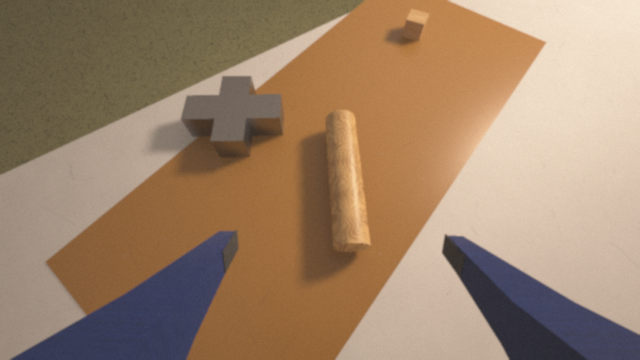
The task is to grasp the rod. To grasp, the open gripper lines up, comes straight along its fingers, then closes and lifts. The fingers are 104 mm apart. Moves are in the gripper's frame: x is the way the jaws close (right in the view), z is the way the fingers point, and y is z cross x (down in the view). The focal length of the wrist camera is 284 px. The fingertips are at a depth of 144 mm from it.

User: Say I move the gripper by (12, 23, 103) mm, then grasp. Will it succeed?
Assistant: Yes.
